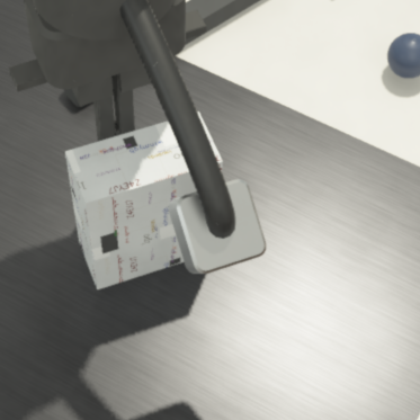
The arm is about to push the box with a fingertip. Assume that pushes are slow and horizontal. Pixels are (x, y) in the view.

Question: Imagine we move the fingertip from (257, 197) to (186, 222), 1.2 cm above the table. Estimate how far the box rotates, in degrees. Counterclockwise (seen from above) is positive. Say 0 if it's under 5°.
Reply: 0
